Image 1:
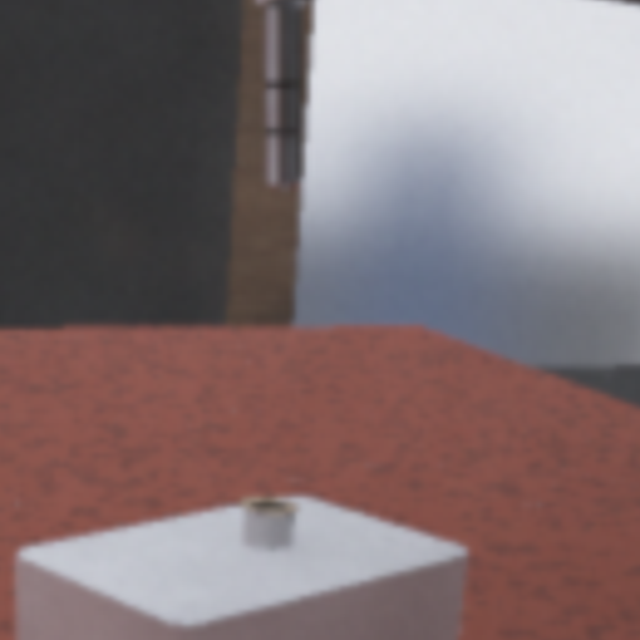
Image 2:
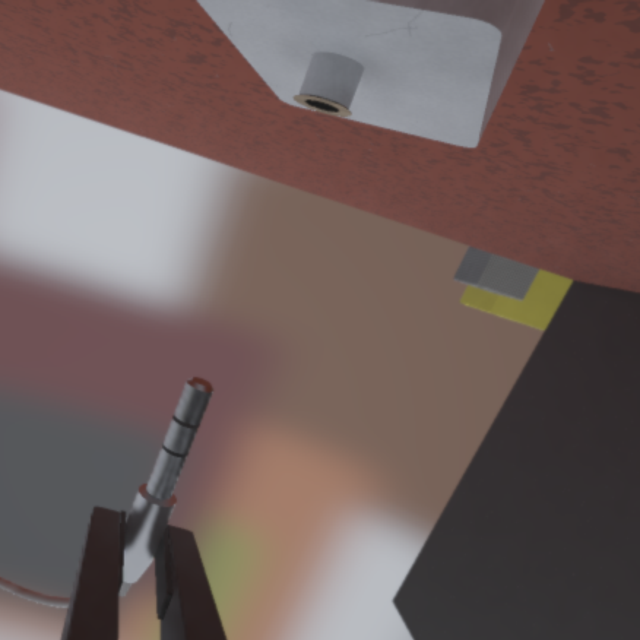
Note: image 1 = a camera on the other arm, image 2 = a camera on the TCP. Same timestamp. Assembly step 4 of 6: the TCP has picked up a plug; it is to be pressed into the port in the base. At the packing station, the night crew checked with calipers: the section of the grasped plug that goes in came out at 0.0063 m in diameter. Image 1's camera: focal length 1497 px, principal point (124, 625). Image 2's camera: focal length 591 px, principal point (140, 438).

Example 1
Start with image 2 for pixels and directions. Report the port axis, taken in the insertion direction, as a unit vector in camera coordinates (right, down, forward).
[0.29, -0.89, -0.37]
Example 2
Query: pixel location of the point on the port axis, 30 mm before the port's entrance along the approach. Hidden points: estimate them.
(262, 268)
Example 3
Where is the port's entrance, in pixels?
(322, 105)
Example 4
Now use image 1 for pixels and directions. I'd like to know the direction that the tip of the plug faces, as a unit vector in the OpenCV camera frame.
[0.03, 0.94, 0.34]
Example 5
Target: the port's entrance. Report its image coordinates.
(269, 505)
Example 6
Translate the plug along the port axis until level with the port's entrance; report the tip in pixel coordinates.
(263, 499)
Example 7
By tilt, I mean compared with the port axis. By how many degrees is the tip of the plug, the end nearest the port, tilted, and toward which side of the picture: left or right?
4° to the right
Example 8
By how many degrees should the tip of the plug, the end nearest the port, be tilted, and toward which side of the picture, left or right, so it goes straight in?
4° to the left
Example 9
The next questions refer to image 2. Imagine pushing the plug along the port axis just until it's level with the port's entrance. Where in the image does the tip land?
(302, 98)
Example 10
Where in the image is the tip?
(201, 381)
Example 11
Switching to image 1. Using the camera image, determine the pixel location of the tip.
(284, 188)
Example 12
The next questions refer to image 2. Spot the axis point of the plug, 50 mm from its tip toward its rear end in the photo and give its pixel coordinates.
(132, 559)
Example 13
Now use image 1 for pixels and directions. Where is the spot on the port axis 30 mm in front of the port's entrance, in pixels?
(280, 342)
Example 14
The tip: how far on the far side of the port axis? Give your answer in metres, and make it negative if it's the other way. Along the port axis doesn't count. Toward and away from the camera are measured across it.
0.0038
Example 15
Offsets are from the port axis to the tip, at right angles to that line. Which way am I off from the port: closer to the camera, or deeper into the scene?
Deeper into the scene.
